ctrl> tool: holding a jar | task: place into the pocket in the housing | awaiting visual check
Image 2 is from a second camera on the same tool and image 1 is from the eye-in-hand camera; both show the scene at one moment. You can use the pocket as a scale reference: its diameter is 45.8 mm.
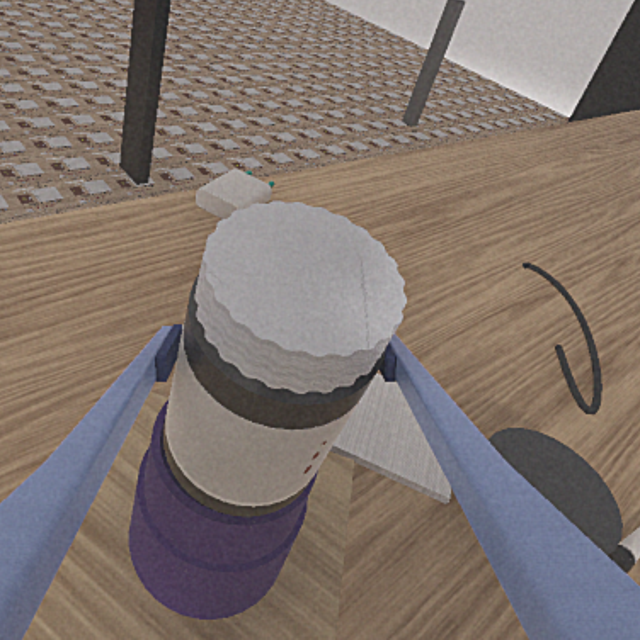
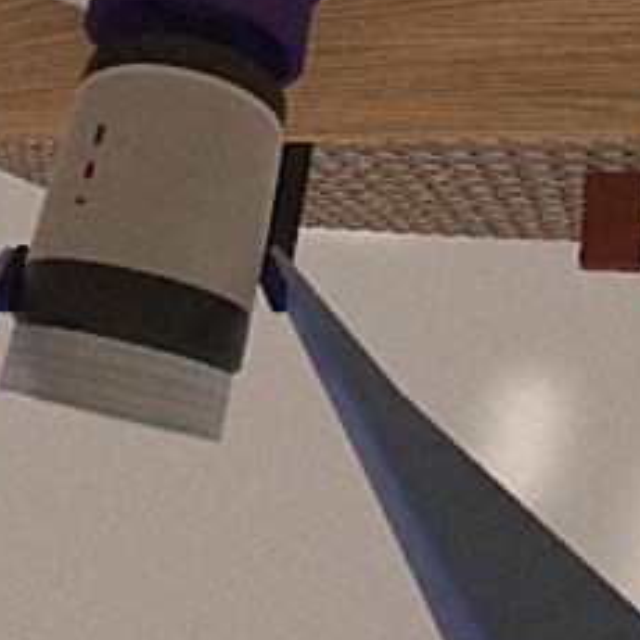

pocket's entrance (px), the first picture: [237, 441]
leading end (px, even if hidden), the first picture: [241, 438]
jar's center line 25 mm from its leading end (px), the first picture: [260, 389]
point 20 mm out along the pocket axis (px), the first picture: [250, 398]
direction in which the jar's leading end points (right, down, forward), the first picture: [-0.23, 0.72, 0.66]
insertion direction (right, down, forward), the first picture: [-0.23, 0.81, 0.54]
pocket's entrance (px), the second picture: [192, 50]
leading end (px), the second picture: [186, 86]
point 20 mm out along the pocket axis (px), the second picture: [173, 132]
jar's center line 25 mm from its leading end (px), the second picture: [161, 195]
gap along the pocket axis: 12 mm
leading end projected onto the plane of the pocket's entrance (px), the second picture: [197, 37]
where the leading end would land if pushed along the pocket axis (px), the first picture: [233, 463]
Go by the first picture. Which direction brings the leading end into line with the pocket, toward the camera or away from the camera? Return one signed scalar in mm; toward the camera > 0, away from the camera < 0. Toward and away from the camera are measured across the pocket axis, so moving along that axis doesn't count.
-7
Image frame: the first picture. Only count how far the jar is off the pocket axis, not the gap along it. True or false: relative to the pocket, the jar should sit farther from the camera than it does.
True
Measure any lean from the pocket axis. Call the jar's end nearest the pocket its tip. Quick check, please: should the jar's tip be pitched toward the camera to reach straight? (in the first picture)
Yes
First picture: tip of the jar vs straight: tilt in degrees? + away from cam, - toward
+8.2°
